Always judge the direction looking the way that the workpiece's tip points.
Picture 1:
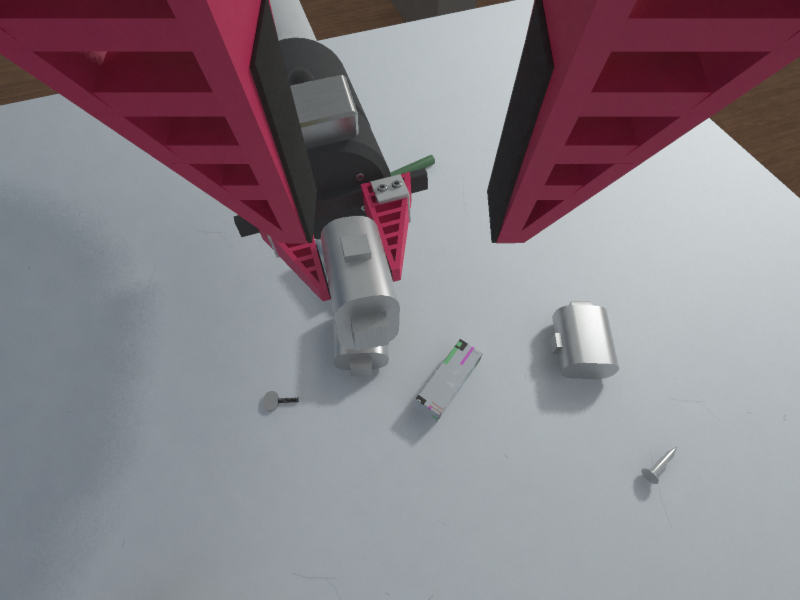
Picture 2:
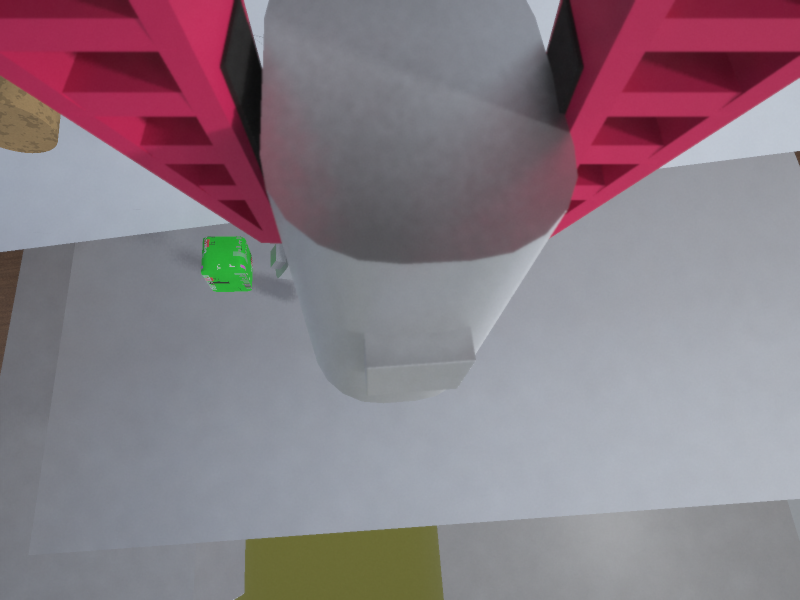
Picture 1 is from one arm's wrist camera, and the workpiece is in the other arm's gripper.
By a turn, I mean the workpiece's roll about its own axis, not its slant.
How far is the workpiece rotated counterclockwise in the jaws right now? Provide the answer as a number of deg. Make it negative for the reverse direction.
+5

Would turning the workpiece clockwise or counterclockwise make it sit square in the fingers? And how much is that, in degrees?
Clockwise, 5°
